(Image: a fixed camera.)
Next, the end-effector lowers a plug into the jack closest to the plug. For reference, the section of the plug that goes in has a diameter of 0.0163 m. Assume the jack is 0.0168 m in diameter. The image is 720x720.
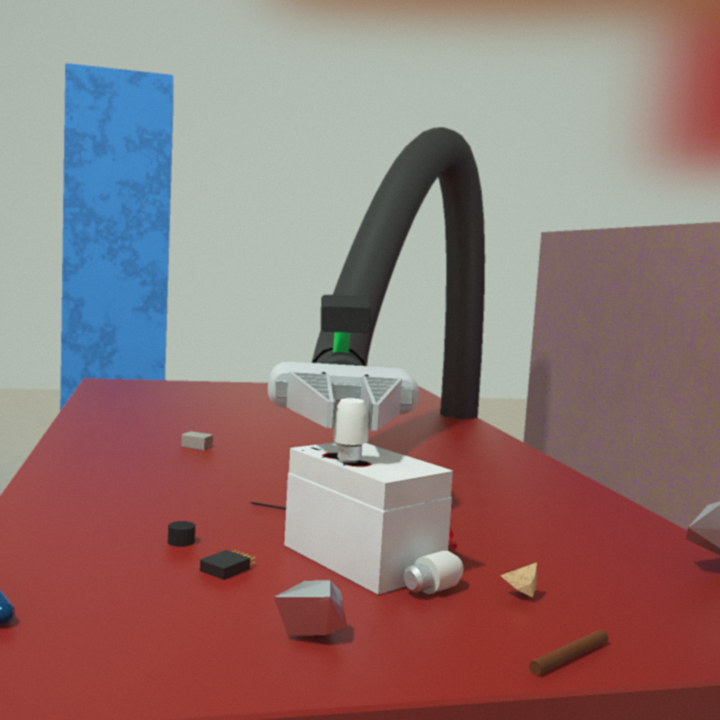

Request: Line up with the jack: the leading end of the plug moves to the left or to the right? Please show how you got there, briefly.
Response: Tip at [349, 460], jack at [357, 463]
Gap along the axis ≈ 1.3 mm
Pushed straight in, it lands at [349, 462]
Its miss has a component of 7.7 px to the left
Scale that way ≈ 1.5 px/mm
Offset = 7.7 / 1.5 = 5.1 mm
Final answer: right

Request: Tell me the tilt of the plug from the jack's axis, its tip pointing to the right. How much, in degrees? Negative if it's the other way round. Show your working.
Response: Tip at [349, 460]
30 mm back along its center line: [351, 416]
If it were straight, that would be at [352, 416]
The difference has a component of 0.6 px to the left
At about 1.51 px/mm, that's 0.6 / 1.51 = 0.4 mm
Its back end leans asin(0.4 / 30) = 1° that way, so its tip points to the right
Final answer: 1

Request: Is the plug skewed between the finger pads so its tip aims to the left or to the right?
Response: right
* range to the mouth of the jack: 53.7 cm
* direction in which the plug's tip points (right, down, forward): [-0.04, 0.99, 0.15]
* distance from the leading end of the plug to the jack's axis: 5.3 mm
